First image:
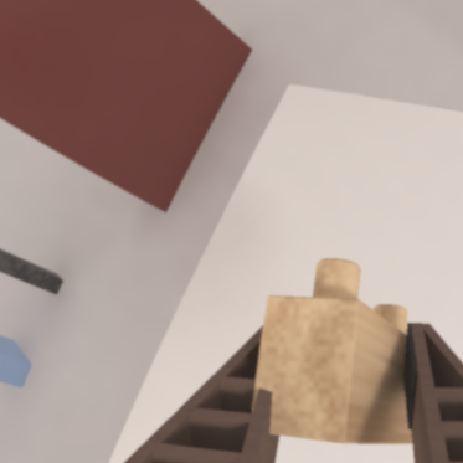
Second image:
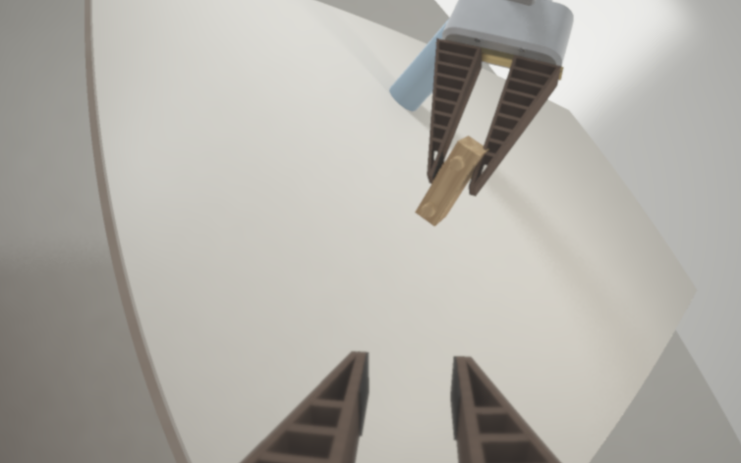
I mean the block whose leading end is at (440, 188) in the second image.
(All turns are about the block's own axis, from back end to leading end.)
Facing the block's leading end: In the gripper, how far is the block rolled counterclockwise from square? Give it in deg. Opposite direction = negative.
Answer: -19
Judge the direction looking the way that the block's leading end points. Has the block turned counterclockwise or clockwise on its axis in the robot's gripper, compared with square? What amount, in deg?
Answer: Counterclockwise, 19 deg
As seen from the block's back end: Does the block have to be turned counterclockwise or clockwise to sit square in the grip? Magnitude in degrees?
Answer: Clockwise, 19 deg
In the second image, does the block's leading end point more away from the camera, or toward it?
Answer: Toward
